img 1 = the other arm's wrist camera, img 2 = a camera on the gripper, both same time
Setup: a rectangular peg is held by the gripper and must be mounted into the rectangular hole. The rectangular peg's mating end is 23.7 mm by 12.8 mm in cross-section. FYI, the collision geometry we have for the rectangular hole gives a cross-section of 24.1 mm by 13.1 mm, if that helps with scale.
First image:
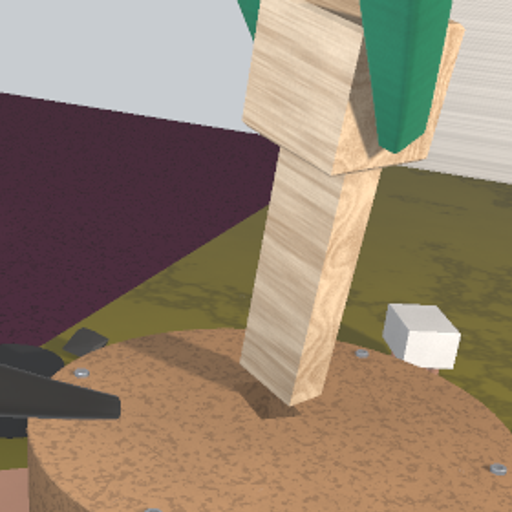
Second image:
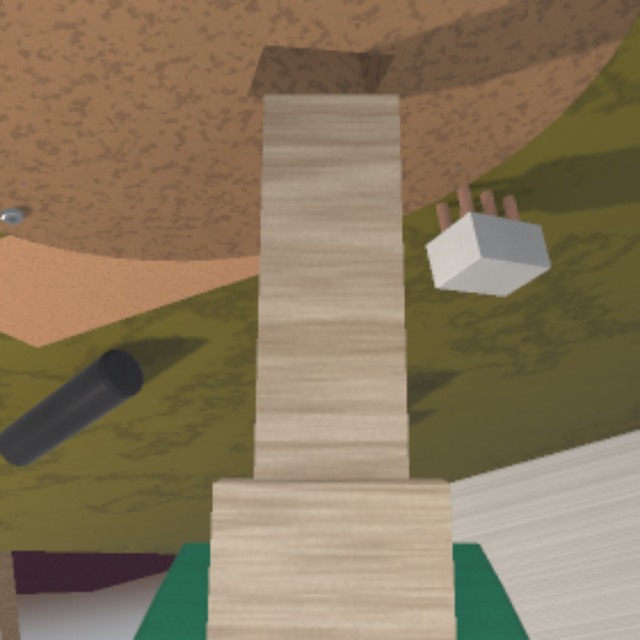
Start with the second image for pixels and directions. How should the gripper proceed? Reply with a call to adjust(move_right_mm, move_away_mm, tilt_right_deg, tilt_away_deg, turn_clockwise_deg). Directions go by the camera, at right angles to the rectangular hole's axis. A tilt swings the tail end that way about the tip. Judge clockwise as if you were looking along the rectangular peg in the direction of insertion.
adjust(-0.4, -5.9, 10, 5, 18)
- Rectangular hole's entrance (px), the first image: [266, 399]
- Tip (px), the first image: [279, 379]
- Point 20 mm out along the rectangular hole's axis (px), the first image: [273, 337]
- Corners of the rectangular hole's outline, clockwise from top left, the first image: [231, 383], [270, 380], [302, 415], [261, 419]
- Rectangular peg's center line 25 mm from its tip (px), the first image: [296, 308]
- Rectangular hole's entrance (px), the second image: [320, 76]
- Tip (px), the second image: [331, 119]
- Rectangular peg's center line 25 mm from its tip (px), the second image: [331, 239]
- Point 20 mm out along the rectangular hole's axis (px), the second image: [340, 176]
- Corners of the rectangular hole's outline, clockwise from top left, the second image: [264, 44], [395, 55], [368, 103], [246, 97]
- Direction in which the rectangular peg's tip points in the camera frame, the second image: [0.00, -0.96, 0.28]
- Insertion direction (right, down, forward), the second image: [-0.18, -0.96, 0.21]
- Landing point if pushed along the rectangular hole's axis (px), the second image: [326, 96]
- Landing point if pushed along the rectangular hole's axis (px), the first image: [278, 393]
